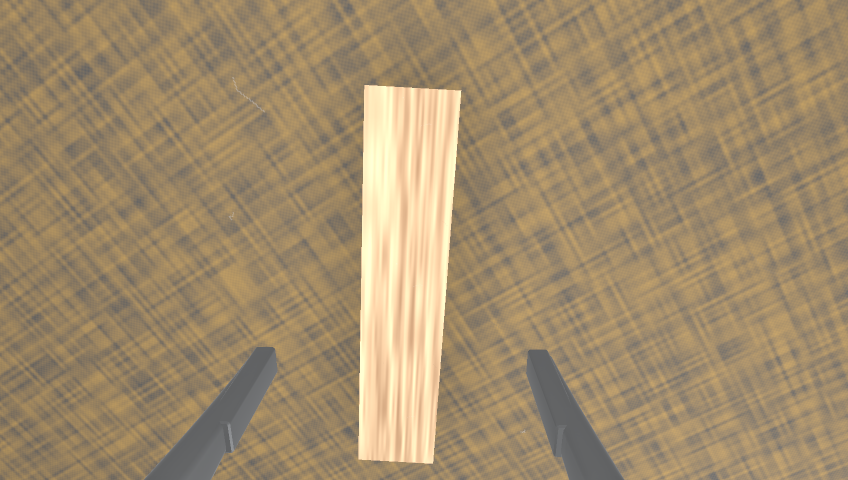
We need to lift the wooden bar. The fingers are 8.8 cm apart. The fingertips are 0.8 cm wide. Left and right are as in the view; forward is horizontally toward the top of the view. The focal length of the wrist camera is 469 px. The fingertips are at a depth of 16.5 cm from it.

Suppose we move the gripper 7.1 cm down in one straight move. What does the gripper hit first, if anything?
The table

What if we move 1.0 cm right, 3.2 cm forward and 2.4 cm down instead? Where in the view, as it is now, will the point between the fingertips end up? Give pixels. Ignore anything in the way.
(430, 253)

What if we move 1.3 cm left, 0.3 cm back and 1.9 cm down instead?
(370, 341)

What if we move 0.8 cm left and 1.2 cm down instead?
(381, 343)

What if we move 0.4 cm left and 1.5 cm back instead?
(391, 396)
